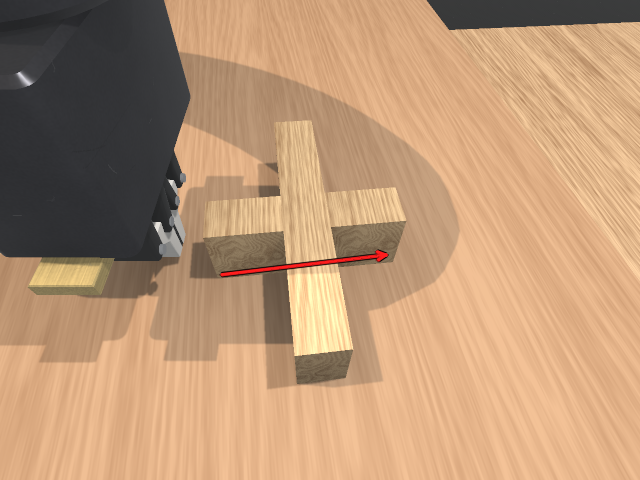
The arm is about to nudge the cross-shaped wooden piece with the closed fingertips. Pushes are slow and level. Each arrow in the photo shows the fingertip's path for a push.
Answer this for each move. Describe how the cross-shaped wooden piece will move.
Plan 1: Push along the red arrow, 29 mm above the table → It slides, and turns counterclockwise by about 40° (seen from above).
